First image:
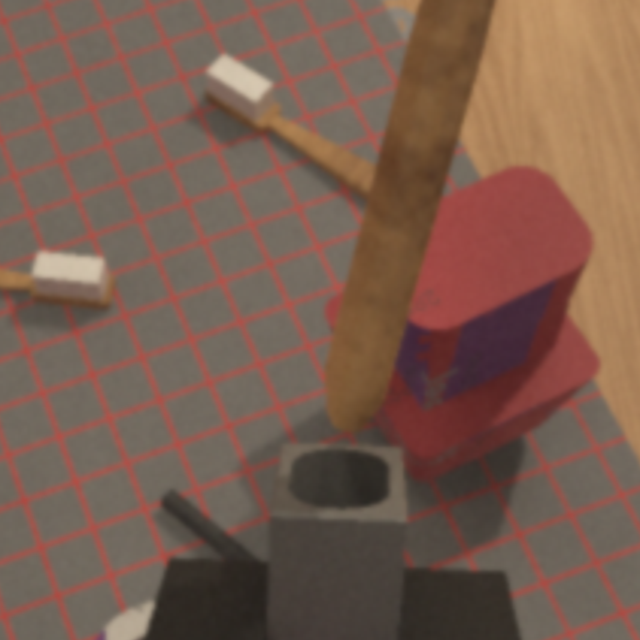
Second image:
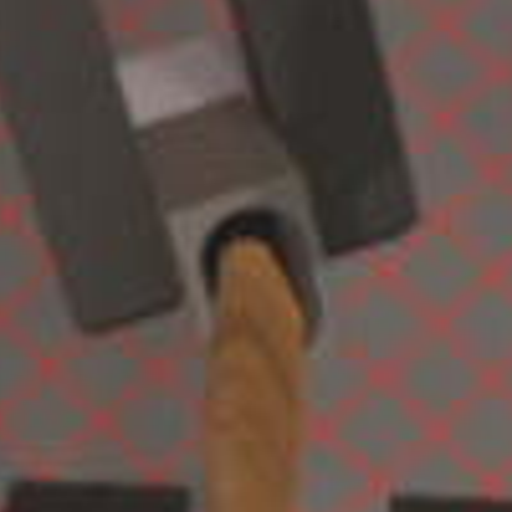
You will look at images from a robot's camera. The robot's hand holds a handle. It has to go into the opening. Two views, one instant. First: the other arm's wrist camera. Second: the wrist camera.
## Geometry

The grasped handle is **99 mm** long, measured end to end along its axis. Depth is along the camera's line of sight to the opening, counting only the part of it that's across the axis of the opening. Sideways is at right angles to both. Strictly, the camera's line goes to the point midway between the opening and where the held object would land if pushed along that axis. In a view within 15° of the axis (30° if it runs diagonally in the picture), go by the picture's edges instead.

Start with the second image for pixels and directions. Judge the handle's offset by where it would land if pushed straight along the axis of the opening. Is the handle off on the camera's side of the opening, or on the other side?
the camera's side

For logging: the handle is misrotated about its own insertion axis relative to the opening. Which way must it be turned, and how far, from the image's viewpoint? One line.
clockwise 11.3 degrees

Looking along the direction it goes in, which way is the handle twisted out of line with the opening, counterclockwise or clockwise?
It's twisted 11.3° counterclockwise out of line.

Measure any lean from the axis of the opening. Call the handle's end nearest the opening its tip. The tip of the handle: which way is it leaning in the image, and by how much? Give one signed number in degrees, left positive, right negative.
-11.7°

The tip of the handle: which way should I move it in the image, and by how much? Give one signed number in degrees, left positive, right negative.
11.7°

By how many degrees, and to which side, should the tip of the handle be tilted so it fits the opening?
11.7° to the left
